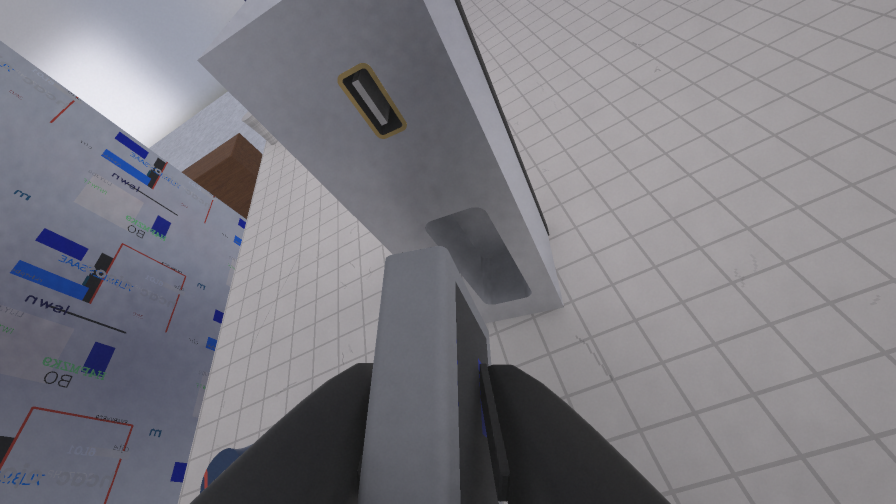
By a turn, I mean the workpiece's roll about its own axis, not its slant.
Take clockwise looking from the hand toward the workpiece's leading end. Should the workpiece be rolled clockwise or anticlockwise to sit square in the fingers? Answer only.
Clockwise

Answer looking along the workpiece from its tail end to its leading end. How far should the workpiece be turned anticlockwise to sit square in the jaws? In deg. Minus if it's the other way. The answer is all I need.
-19

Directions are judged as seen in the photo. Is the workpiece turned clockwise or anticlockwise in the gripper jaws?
Anticlockwise
